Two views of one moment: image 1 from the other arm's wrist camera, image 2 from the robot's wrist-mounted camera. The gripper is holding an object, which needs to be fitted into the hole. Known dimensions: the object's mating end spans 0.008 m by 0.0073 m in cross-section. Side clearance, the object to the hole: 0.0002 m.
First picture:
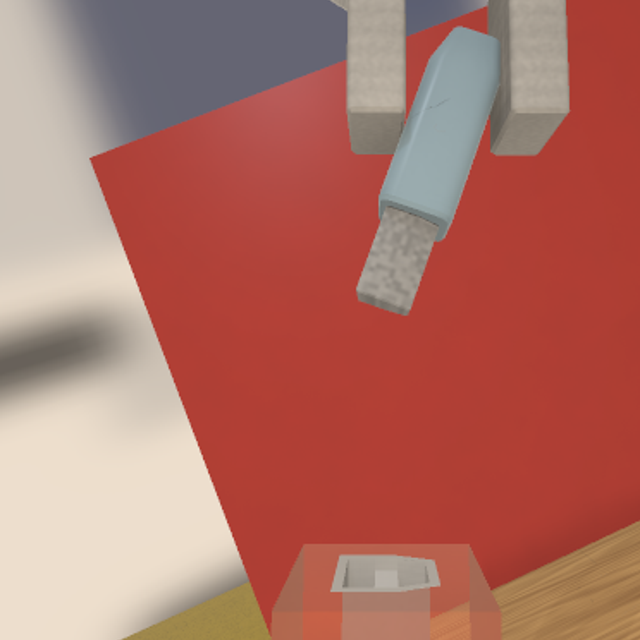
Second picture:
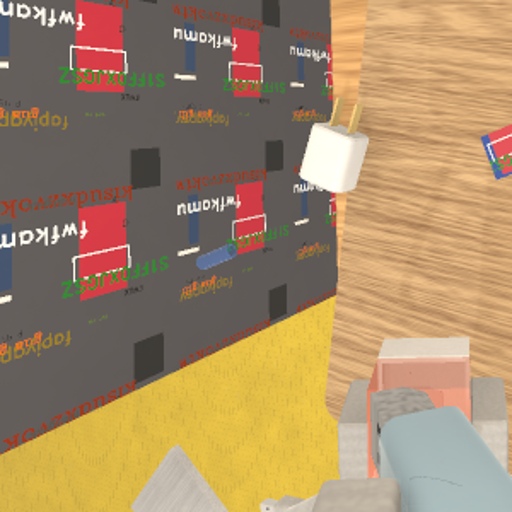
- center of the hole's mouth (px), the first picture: (386,572)
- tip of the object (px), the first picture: (382,304)
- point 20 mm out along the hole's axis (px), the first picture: (386,361)
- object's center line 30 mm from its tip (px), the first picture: (454,103)
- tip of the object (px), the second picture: (398,417)
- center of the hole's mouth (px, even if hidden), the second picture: (419,442)
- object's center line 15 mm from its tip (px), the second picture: (430,482)
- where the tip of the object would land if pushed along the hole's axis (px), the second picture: (415,334)
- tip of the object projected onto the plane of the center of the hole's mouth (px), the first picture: (382,522)
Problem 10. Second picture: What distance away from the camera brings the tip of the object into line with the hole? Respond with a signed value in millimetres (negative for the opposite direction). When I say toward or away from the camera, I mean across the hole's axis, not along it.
18.8
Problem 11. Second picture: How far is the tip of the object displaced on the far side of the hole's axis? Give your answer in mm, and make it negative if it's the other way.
-18.8
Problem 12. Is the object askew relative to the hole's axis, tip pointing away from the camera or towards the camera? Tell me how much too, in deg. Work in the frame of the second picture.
away, 5.3 degrees
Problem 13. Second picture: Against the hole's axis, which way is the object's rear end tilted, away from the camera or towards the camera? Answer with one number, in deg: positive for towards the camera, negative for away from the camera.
5.3
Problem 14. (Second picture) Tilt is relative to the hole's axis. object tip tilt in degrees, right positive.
-18.7
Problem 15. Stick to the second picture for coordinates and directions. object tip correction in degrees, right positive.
18.7
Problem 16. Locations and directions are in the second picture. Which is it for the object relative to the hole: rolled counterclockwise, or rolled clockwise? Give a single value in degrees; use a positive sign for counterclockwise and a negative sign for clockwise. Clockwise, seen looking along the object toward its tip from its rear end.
0.8
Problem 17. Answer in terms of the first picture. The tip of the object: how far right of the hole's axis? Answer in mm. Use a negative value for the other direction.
-0.5
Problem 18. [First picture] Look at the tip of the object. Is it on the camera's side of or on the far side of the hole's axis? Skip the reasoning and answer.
far side
